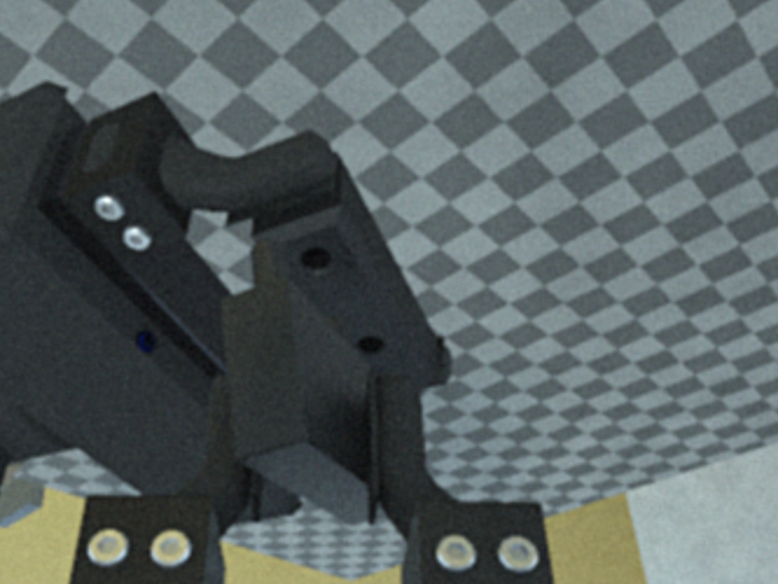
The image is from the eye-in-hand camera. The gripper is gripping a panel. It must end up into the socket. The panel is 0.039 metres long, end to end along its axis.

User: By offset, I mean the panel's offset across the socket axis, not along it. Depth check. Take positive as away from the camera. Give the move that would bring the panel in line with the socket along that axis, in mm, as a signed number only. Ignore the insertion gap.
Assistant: +17
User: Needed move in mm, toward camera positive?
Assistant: -17 mm
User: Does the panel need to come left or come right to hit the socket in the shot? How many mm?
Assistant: Right, 8 mm
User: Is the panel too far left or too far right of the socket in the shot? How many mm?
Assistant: Left, 8 mm
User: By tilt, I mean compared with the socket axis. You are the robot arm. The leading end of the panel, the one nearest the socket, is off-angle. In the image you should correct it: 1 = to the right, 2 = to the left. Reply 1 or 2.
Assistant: 1
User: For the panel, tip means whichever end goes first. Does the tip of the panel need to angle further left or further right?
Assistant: Further right
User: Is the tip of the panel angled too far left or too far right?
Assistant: Too far left
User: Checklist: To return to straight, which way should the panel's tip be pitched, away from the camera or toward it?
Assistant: The tip should be pitched 10° away from the camera.
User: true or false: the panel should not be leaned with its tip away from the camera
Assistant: false
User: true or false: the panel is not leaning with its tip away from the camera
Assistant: true
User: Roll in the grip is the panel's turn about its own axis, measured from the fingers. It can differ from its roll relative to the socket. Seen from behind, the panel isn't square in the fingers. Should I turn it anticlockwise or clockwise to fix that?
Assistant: clockwise
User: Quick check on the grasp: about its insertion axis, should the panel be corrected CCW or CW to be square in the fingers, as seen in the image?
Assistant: CW
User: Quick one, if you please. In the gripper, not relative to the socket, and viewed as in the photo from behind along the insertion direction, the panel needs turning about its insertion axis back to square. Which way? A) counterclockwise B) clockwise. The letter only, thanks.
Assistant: B
